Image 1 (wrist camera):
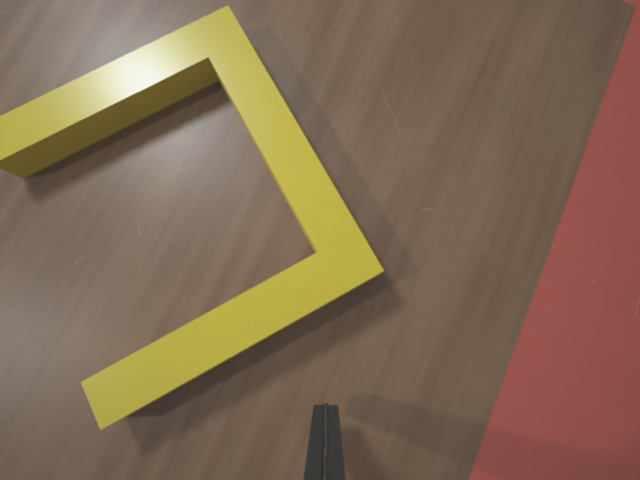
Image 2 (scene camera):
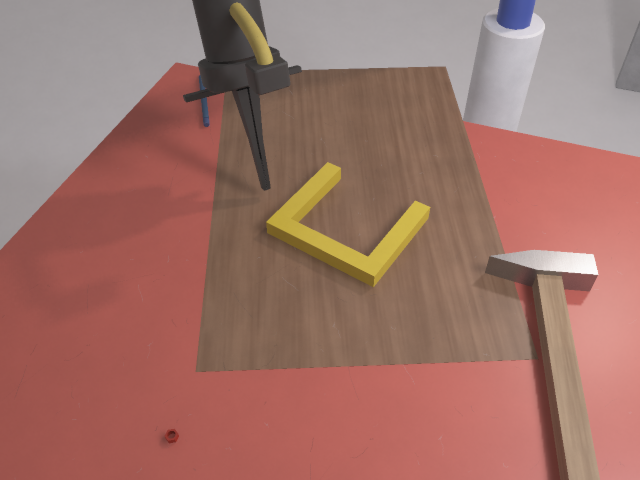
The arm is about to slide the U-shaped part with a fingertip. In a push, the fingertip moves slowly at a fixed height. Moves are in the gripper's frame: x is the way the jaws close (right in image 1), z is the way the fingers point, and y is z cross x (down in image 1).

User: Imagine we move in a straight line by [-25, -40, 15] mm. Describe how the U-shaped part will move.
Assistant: It slides along with almost no turn.

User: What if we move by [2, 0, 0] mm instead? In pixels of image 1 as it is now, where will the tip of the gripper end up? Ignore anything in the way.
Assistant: [330, 413]

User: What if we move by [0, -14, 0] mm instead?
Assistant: [326, 376]

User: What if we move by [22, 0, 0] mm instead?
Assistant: [387, 414]

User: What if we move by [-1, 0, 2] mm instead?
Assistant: [322, 410]

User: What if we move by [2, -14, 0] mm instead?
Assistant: [331, 376]
